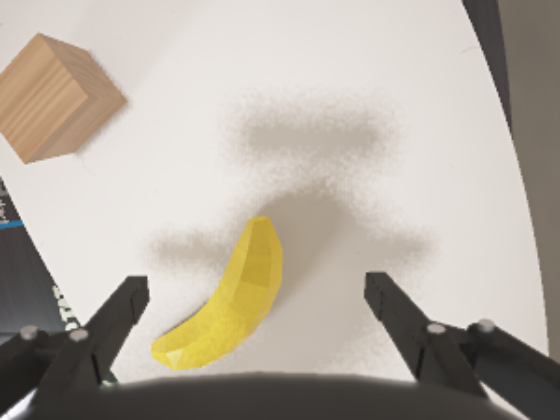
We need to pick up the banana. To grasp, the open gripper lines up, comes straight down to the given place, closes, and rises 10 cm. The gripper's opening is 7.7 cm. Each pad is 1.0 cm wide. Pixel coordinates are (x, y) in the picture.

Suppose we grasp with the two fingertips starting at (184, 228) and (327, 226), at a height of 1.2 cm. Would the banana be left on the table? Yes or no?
Yes
